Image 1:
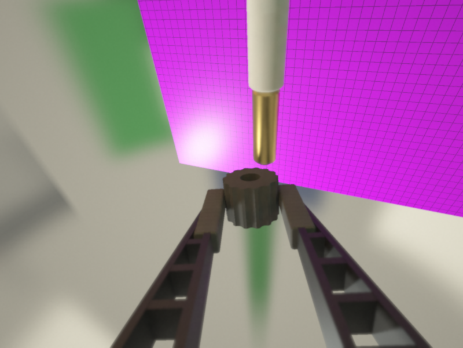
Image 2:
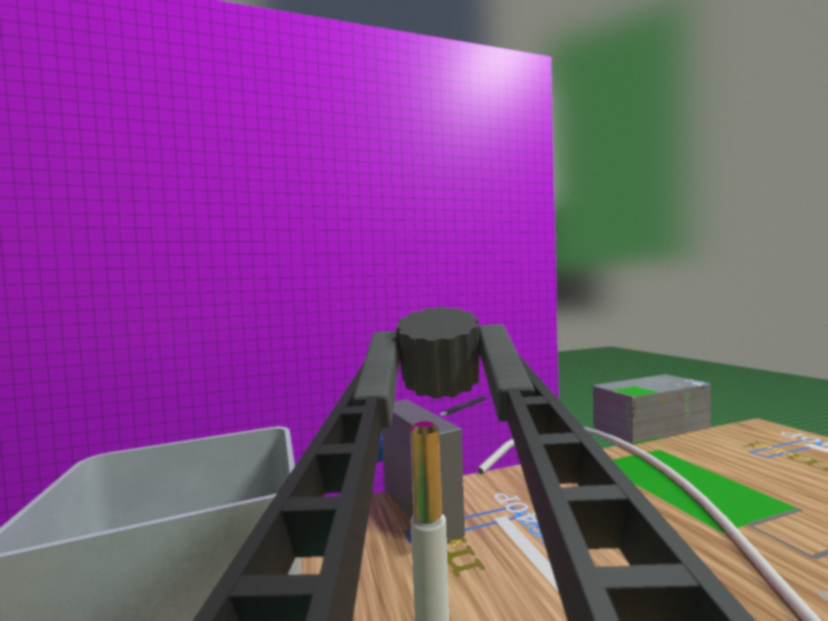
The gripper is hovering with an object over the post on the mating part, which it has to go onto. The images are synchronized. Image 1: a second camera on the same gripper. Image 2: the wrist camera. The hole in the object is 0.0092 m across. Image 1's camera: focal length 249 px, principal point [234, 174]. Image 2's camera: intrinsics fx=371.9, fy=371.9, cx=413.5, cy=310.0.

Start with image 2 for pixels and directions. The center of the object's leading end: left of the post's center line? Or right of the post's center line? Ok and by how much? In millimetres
6 mm right
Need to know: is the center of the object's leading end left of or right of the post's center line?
Right
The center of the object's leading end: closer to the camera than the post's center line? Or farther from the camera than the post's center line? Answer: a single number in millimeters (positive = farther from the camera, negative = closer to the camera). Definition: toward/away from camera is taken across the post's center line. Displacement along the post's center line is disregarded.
6
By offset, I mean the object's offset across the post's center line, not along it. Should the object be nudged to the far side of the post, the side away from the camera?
No
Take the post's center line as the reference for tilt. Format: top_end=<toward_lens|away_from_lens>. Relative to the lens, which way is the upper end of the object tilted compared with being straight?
top_end=toward_lens
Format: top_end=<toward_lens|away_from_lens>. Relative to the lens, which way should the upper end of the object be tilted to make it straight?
top_end=away_from_lens
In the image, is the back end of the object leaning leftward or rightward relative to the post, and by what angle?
Leftward, 2°
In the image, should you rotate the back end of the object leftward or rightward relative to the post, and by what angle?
Rightward, 2°
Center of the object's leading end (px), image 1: [250, 177]
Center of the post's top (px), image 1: [264, 160]
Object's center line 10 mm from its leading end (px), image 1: [251, 197]
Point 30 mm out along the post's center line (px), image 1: [263, 211]
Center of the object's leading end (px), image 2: [440, 376]
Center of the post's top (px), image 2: [424, 424]
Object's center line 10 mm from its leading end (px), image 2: [438, 348]
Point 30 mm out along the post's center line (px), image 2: [420, 327]
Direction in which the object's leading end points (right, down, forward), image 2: [0.09, 0.93, 0.37]
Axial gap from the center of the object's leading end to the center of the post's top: 13 mm
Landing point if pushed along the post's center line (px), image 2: [442, 417]
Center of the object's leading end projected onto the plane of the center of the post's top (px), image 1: [249, 152]
